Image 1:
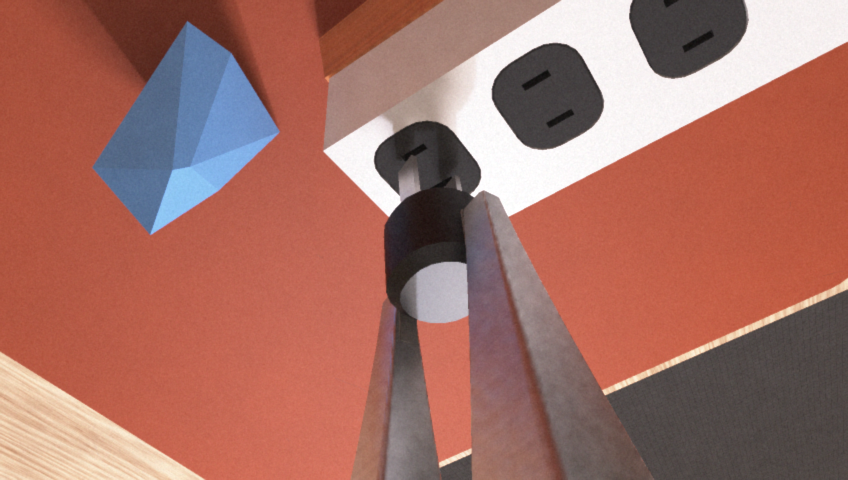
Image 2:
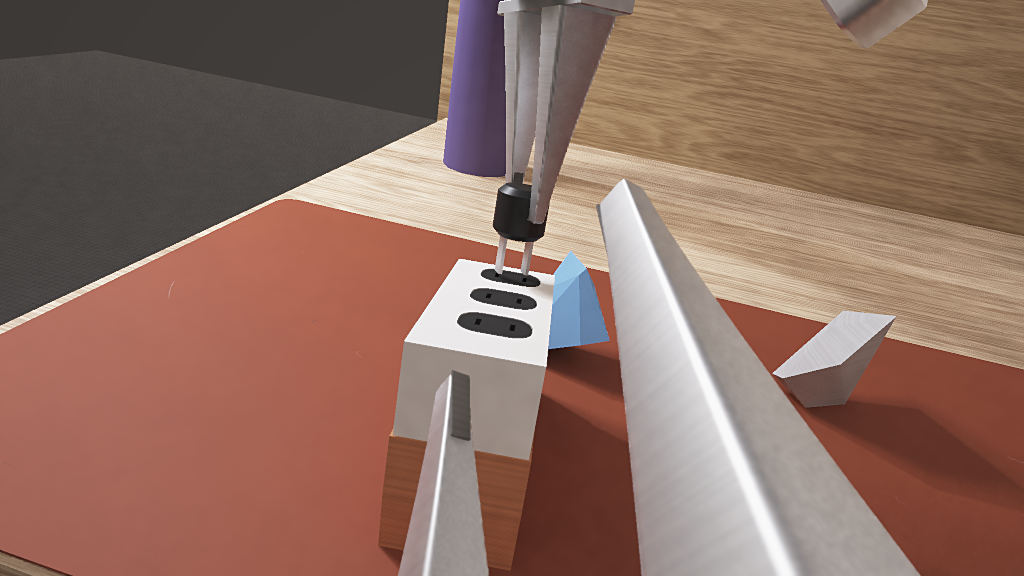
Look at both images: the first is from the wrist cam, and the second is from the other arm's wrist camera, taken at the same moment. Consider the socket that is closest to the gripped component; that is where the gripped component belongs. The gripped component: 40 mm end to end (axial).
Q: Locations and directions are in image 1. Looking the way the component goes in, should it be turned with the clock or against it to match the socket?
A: With it
